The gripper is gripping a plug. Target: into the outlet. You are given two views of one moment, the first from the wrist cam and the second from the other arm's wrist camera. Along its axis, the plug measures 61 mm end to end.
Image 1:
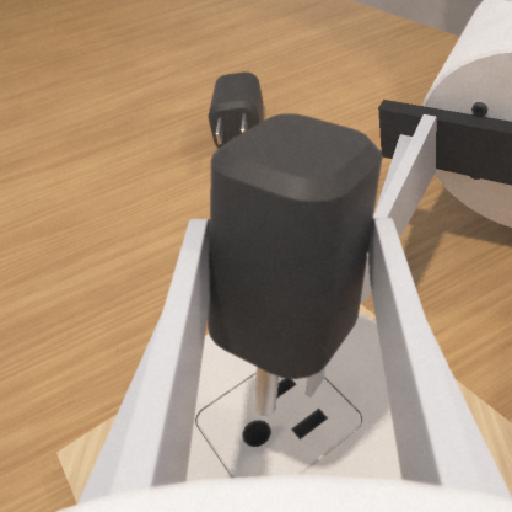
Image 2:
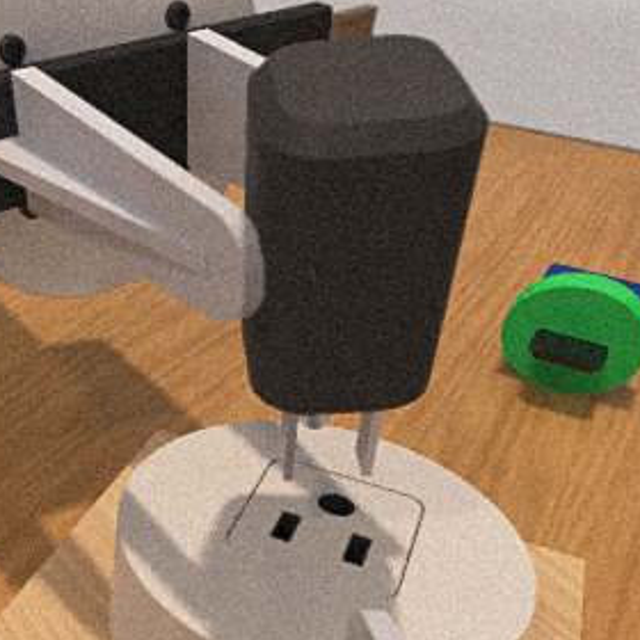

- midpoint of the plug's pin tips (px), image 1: [278, 390]
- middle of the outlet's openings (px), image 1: [276, 418]
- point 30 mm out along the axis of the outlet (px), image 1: [254, 329]
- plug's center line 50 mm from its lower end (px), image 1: [295, 194]
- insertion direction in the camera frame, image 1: [0.16, 0.86, 0.49]
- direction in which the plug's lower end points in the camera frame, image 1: [-0.06, 0.91, 0.42]
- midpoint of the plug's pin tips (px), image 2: [319, 445]
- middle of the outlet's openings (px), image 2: [328, 521]
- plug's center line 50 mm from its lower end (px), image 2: [353, 163]
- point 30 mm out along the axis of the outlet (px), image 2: [369, 373]
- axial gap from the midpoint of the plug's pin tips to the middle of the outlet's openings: 14.7 mm
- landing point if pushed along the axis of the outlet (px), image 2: [302, 513]
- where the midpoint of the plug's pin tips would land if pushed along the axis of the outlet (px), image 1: [288, 432]

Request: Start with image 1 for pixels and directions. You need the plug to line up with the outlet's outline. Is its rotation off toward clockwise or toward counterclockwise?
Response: It's off toward counterclockwise.

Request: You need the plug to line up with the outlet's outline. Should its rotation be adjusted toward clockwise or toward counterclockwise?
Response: It should be adjusted toward clockwise.

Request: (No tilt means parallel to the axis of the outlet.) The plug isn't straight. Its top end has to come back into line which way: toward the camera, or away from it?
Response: toward

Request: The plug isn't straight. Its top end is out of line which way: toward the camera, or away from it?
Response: away

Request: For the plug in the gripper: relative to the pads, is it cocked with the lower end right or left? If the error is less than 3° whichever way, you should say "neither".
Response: left

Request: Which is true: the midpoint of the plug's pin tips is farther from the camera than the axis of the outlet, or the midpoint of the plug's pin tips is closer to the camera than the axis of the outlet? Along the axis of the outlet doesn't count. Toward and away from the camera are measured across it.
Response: closer

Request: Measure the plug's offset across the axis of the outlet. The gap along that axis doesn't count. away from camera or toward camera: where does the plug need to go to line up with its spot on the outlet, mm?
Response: away from camera, 4.5 mm

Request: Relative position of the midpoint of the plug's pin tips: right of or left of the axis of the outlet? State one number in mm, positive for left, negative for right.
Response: -1.9

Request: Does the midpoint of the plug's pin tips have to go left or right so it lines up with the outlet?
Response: left

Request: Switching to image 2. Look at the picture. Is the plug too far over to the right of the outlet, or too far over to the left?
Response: left

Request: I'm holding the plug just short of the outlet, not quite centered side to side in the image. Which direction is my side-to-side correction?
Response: Rightward.
